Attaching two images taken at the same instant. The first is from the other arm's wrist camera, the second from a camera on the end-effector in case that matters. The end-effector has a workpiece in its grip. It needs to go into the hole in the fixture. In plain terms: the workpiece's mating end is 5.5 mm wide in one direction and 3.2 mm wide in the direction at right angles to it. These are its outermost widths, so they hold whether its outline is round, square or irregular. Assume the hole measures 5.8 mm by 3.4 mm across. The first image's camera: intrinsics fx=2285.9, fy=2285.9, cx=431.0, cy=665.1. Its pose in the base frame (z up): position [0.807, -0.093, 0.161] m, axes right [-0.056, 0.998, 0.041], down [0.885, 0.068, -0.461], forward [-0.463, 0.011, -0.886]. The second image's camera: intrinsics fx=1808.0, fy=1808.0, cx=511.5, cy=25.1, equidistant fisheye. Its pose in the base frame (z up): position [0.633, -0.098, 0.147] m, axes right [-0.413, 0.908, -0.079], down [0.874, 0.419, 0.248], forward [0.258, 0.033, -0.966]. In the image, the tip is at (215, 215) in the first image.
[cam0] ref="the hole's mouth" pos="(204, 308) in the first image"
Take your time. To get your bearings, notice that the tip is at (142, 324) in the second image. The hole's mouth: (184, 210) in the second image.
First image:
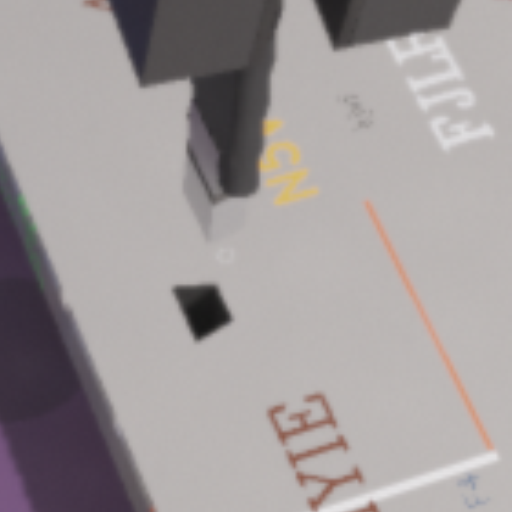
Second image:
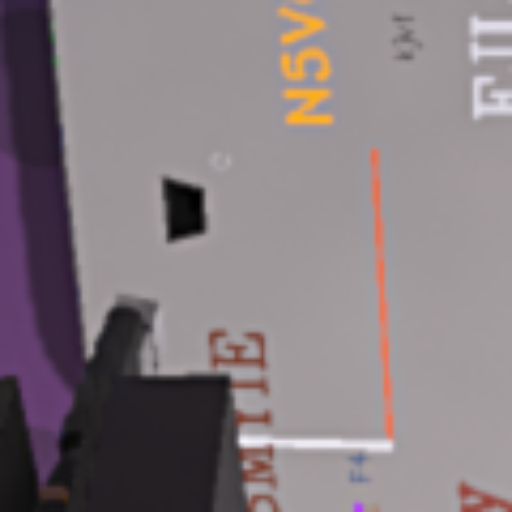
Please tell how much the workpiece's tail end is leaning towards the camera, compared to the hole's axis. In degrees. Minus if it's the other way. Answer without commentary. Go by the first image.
-2
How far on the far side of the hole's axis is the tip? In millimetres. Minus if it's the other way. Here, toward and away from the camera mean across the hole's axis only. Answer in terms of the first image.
-3.2
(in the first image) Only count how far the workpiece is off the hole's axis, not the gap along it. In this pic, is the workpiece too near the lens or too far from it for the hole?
Too near
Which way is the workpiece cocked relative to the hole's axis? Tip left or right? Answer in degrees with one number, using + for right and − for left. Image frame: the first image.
-7
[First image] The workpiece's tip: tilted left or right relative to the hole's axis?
Left
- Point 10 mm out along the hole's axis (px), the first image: (198, 230)
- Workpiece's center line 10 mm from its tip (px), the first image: (226, 121)
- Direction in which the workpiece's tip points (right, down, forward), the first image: [-0.16, 0.50, 0.85]
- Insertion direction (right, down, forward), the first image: [-0.04, 0.46, 0.89]
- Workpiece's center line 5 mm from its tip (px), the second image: (133, 351)
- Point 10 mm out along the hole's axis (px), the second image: (153, 253)
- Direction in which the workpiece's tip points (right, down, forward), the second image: [-0.05, -0.25, 0.97]
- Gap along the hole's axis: 15.8 mm
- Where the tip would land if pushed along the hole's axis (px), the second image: (192, 249)
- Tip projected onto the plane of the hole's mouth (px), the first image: (223, 340)
